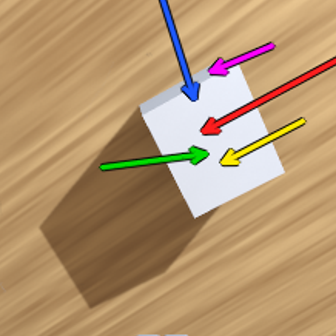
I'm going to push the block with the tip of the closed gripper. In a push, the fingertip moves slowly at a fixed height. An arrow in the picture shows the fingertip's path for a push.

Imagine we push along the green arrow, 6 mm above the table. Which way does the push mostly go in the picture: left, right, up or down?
right

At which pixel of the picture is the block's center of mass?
(208, 136)

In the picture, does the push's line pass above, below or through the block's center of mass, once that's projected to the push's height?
Below it

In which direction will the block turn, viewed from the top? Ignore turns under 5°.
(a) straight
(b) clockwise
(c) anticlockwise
c
